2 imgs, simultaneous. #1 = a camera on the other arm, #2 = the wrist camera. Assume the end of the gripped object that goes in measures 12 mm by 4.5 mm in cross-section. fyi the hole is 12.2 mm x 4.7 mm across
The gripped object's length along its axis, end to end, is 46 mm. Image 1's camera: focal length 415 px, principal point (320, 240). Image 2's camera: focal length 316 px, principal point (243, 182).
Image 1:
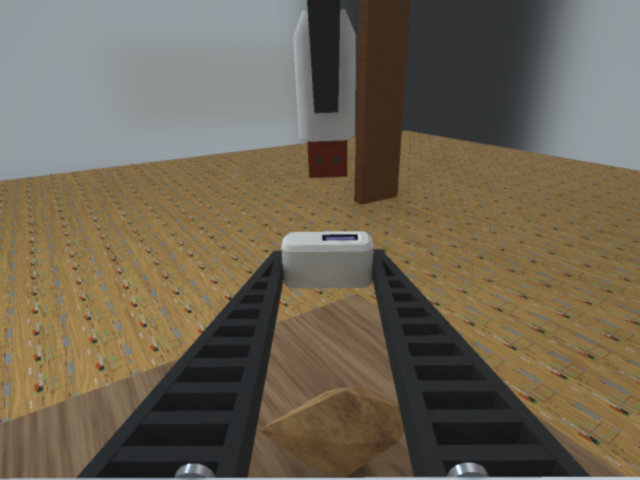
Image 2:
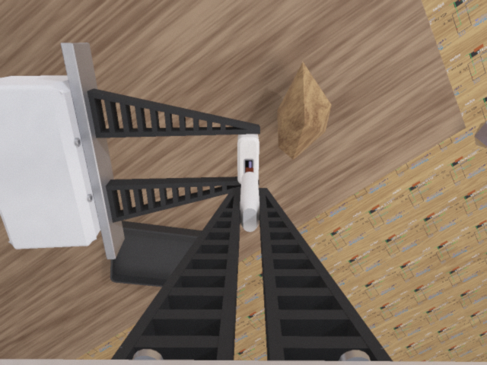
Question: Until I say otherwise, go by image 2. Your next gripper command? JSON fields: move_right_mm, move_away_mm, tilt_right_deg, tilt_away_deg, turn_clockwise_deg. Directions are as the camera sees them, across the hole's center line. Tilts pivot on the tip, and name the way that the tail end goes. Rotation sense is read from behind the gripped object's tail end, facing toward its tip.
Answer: {"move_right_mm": -0.3, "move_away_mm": 3.9, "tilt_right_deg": 1, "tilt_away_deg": 1, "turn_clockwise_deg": 1}
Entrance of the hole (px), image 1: (340, 237)
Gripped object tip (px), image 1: (328, 175)
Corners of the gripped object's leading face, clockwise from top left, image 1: (309, 173), (346, 172), (347, 177), (308, 178)
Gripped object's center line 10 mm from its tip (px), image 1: (327, 144)
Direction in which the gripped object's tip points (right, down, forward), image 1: [0.04, 0.88, 0.48]
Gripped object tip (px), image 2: (249, 177)
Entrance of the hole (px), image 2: (248, 169)
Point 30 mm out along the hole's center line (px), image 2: (249, 190)
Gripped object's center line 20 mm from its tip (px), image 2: (249, 193)
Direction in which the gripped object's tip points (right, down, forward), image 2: [0.02, -0.40, 0.92]
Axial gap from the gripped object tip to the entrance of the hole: 22.0 mm
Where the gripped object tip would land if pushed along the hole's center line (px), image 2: (249, 163)
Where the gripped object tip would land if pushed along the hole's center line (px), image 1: (328, 237)
